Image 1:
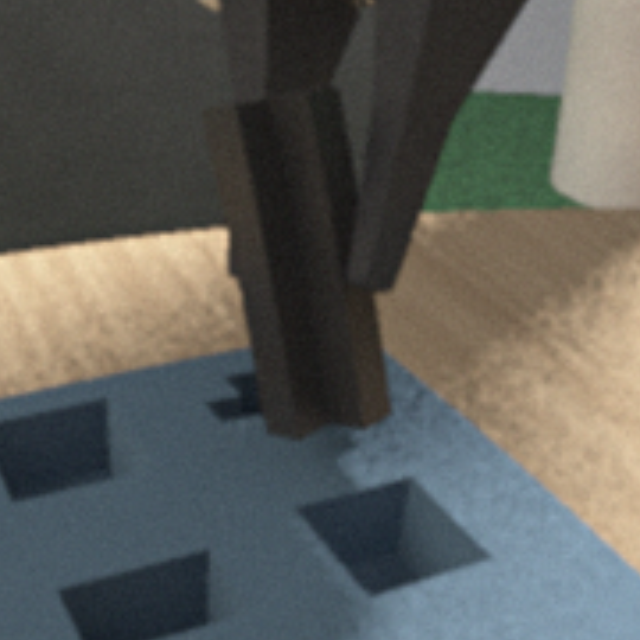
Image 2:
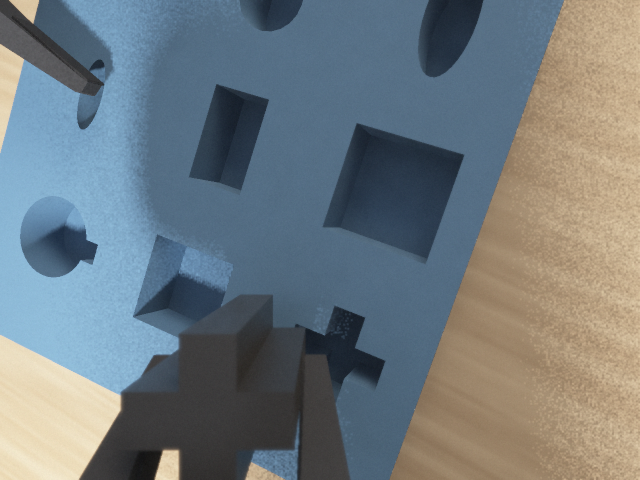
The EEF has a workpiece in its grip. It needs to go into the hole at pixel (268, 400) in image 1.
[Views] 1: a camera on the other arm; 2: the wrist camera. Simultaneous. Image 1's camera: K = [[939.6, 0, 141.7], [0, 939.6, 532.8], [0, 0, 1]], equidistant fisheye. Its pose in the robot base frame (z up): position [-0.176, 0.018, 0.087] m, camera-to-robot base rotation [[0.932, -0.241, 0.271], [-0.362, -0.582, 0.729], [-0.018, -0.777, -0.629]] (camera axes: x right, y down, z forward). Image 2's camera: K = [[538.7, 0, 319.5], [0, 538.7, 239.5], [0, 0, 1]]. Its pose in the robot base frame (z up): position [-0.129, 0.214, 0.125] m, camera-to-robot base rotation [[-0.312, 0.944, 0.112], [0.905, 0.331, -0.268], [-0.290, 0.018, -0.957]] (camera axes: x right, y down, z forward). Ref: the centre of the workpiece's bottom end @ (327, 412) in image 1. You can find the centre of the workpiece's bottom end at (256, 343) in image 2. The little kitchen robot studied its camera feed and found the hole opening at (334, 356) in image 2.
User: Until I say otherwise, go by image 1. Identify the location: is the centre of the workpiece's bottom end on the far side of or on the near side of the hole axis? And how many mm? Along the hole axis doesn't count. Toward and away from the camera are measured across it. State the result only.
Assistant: near side, 16.9 mm
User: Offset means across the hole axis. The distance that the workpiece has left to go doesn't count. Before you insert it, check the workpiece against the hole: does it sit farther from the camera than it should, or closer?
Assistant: Closer
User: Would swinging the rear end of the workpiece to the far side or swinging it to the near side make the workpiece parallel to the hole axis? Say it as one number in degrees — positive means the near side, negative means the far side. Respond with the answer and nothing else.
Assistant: 10
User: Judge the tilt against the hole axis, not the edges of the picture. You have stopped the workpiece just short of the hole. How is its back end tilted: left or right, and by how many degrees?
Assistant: Left, 14°
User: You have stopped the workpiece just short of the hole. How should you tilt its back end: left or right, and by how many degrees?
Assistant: Right, 14°
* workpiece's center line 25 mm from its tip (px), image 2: (244, 362)
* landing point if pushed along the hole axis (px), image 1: (323, 444)
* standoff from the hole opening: 8.4 mm
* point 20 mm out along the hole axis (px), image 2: (314, 374)
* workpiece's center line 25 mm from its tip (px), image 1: (308, 303)
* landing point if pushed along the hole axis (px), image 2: (267, 338)
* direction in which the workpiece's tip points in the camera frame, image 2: [0.00, 0.01, 1.00]
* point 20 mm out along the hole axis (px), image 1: (272, 325)
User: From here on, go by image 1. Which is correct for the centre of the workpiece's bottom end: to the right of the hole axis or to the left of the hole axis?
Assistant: right
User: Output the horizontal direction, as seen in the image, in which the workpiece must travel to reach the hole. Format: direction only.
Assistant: left
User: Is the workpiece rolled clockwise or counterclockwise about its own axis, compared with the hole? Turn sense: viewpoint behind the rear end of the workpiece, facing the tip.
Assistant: counterclockwise
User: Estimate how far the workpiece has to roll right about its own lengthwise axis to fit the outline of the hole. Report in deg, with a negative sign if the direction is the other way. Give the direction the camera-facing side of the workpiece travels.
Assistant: -19
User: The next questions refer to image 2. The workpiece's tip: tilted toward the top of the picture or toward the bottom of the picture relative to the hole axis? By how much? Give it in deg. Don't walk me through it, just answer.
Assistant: down, 1°
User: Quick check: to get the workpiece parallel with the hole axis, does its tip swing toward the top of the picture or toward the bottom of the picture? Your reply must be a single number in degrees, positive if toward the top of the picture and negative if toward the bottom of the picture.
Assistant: 1
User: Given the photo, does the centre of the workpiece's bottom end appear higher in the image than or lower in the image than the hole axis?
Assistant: higher
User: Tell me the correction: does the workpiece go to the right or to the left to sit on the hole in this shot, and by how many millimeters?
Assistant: To the right, 21.3 millimeters
